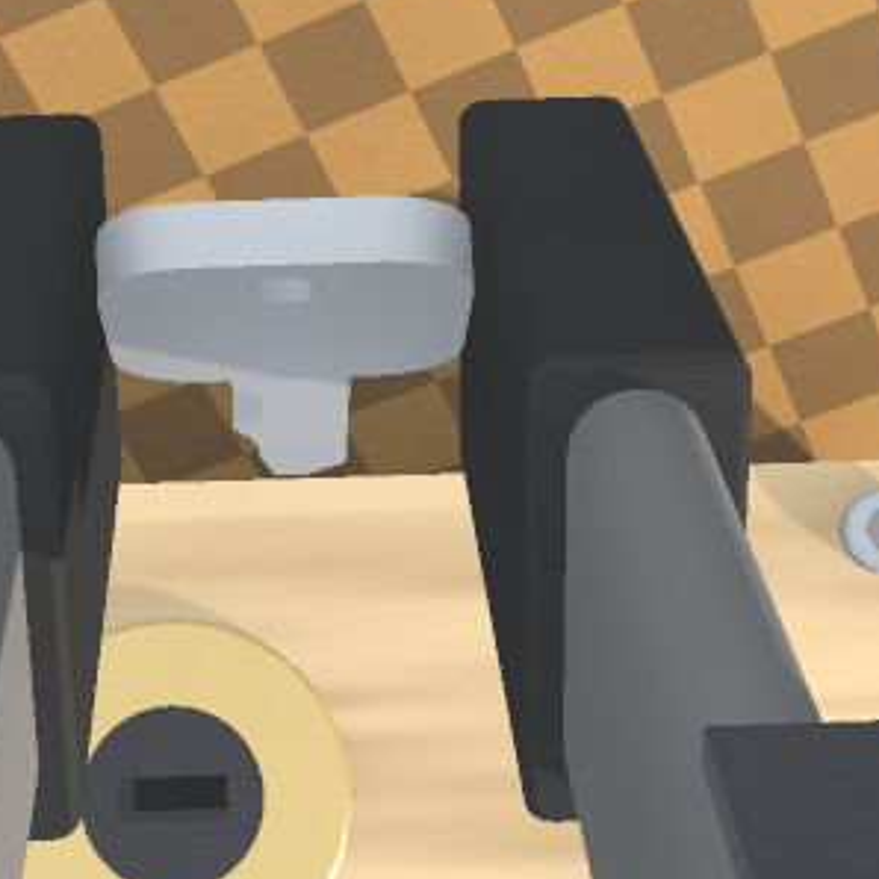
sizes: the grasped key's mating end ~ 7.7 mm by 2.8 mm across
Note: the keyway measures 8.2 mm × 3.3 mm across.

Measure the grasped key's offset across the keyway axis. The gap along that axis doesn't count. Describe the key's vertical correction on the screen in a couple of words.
Move it down

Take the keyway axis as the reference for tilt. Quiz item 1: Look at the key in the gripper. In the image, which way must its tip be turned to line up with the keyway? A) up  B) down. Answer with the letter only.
A

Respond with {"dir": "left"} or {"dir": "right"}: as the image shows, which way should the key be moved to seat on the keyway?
{"dir": "left"}

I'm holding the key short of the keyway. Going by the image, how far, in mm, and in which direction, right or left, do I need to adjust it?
8.7 mm, left
